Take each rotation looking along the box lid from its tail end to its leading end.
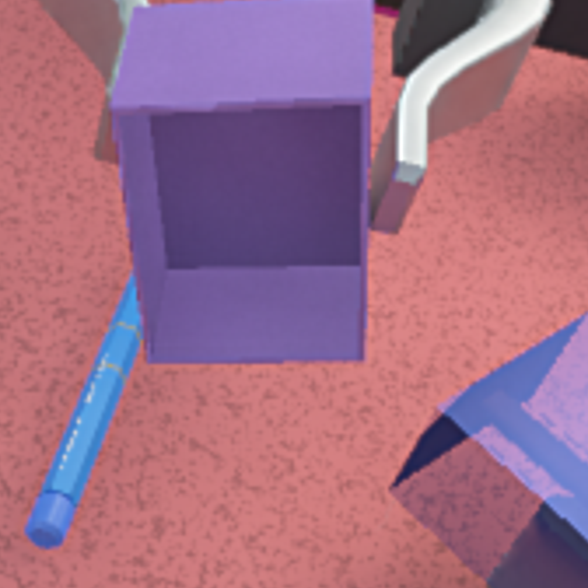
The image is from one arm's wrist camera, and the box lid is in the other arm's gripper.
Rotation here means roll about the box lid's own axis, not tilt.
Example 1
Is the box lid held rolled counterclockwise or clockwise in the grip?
clockwise

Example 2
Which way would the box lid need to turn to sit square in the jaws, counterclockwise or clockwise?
counterclockwise
